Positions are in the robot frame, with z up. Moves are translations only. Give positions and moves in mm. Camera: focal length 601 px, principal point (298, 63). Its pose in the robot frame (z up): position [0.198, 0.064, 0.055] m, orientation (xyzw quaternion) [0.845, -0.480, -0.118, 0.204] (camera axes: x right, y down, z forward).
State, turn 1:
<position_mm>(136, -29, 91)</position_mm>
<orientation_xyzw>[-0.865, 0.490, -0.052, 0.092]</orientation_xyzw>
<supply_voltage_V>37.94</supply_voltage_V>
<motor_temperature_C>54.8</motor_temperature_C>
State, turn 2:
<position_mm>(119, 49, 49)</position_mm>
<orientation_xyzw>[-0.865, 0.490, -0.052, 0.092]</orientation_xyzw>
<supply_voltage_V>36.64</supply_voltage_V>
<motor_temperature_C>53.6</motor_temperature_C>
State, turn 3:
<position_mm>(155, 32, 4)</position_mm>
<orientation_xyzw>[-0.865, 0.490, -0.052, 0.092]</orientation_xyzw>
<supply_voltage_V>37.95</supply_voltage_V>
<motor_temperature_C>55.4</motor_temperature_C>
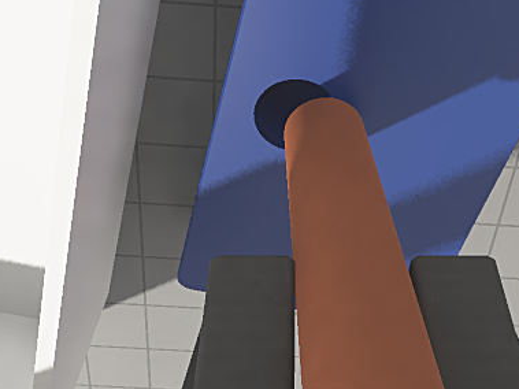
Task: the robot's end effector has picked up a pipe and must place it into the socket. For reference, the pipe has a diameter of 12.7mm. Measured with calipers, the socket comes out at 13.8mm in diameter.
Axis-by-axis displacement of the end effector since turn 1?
(19, 61, -87)
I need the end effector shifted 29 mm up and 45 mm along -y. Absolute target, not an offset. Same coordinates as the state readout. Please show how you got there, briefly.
Now at (155, 32, 4)
Move by (0, -45, 29)
x: 155 + 0 = 155
y: 32 - 45 = -13
z: 4 + 29 = 33
=> (155, -13, 33)
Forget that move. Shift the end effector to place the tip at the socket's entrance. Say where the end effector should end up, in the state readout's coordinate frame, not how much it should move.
(154, 36, 1)
